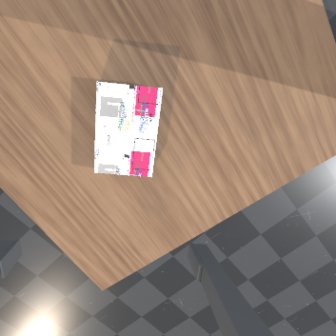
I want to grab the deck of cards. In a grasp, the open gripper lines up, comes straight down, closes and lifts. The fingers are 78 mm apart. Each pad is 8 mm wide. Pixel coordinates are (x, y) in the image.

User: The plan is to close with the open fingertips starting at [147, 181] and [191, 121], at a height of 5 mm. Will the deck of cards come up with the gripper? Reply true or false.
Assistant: false
